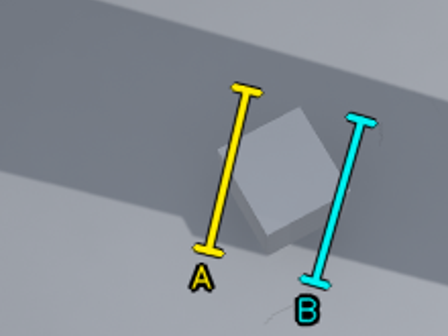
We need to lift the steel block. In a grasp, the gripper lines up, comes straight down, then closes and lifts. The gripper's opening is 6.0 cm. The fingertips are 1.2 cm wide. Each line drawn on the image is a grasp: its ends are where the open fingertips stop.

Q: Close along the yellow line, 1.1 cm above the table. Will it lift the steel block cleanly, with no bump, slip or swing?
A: No.
